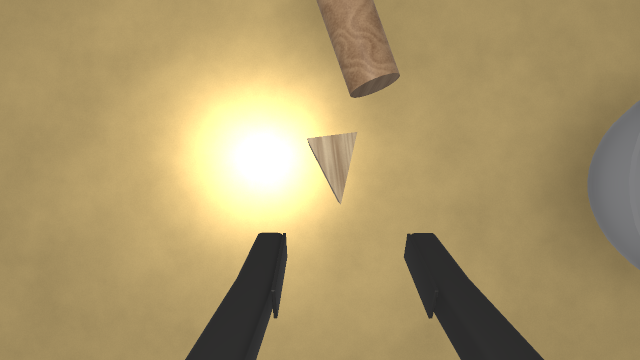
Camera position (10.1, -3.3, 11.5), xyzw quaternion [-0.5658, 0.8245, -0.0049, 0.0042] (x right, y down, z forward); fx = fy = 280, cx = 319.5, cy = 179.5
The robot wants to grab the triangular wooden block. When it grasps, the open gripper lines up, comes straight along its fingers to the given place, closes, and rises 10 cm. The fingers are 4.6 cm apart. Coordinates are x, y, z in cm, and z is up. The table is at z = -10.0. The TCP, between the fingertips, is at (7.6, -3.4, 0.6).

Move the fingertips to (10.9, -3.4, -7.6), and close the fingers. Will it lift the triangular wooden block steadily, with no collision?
Yes

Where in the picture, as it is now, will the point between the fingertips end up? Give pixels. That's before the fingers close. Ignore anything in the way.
(317, 173)
